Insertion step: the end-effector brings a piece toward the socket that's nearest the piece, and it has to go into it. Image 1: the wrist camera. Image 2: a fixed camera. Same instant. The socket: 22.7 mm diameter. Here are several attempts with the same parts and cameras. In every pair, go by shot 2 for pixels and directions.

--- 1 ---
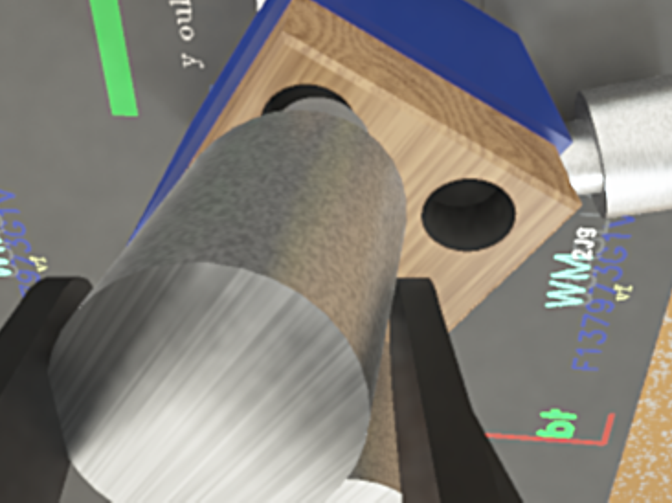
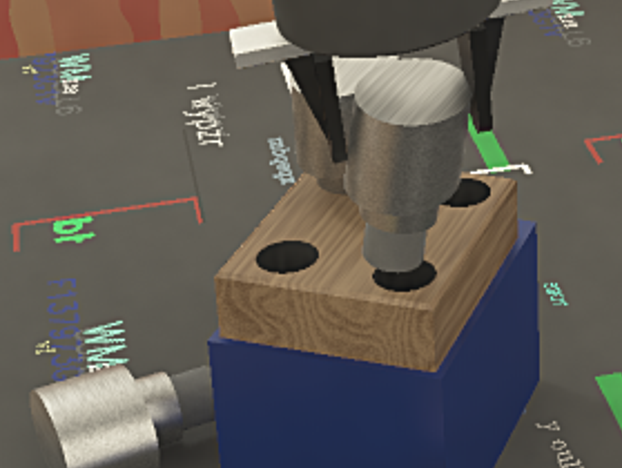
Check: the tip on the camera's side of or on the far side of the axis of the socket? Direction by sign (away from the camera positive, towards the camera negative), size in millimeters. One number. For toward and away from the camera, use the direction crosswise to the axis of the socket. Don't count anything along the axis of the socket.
-3.5

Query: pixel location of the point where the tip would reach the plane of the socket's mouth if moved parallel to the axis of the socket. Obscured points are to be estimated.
(394, 280)

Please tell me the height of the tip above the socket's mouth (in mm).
9.8 mm

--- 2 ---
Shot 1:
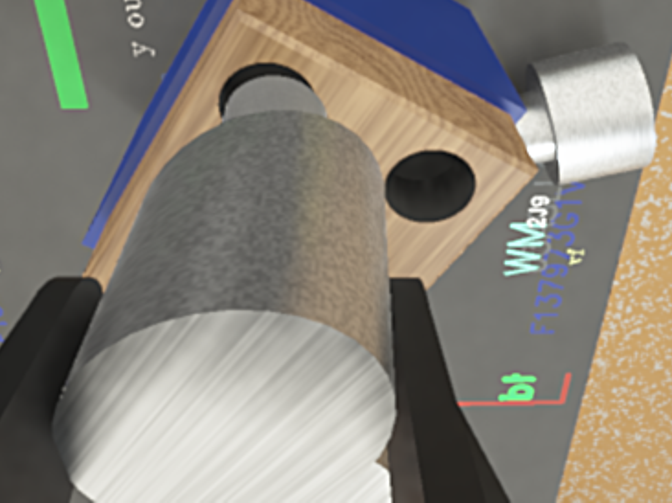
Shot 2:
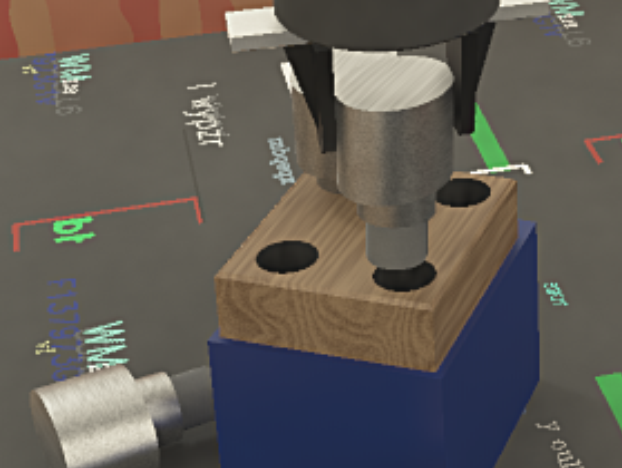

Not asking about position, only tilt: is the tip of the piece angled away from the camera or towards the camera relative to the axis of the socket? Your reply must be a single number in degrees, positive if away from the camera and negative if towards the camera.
-5

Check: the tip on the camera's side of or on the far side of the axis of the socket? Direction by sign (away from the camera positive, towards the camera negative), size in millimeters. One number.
-3.8

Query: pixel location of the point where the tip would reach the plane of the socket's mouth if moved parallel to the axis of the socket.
(398, 280)

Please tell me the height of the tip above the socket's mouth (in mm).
9.8 mm

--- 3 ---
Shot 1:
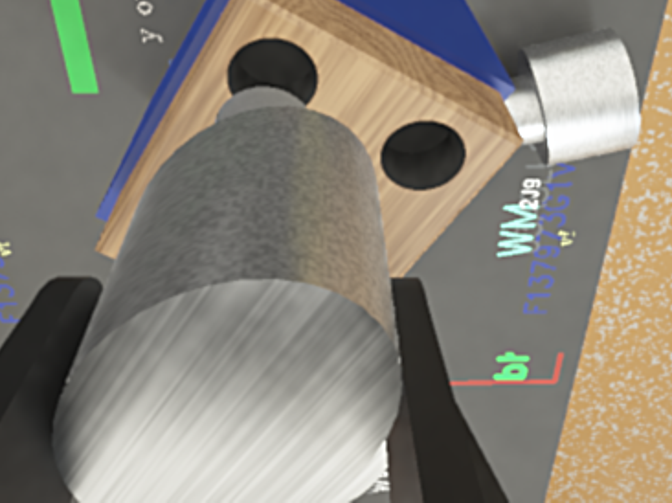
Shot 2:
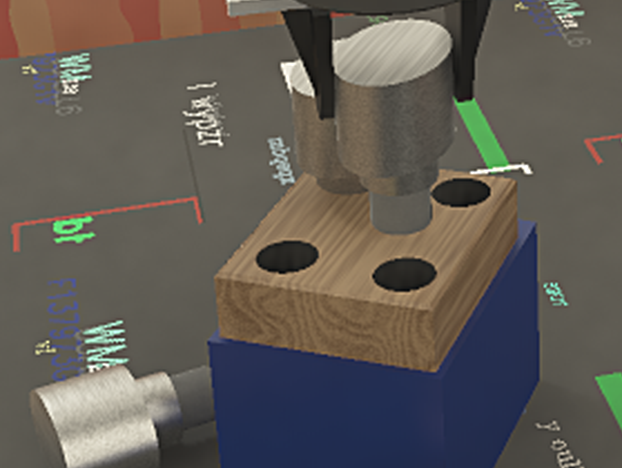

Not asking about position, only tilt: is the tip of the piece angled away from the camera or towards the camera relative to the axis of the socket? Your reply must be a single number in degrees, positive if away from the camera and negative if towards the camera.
0

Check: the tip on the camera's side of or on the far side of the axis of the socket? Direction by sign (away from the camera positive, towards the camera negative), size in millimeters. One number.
0.0

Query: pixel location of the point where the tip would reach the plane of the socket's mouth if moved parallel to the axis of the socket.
(404, 274)

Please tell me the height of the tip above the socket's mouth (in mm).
22.0 mm

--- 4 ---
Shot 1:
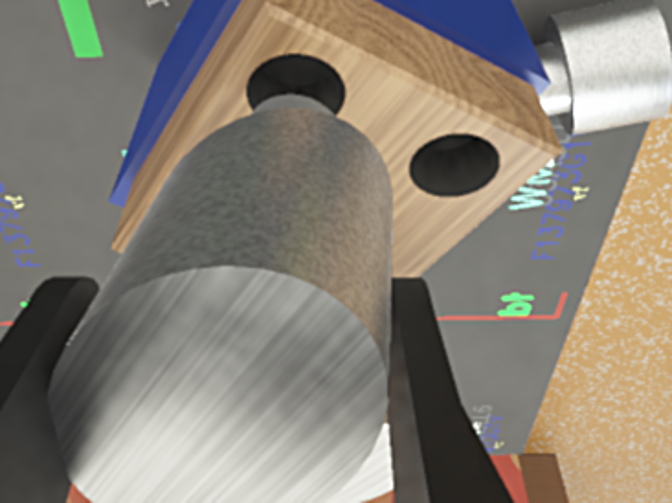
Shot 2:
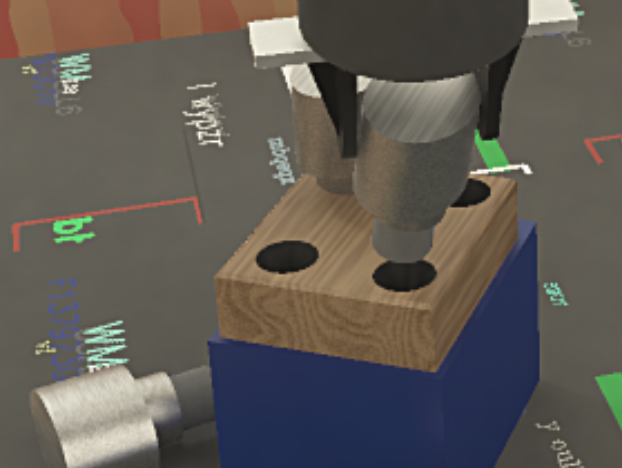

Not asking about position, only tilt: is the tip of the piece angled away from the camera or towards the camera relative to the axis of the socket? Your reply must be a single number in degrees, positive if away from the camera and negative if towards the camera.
11

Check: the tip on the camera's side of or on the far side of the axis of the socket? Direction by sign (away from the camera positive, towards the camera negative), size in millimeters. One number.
3.1

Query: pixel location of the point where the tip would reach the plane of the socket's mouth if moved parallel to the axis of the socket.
(403, 269)

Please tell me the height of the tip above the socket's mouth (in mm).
10.7 mm
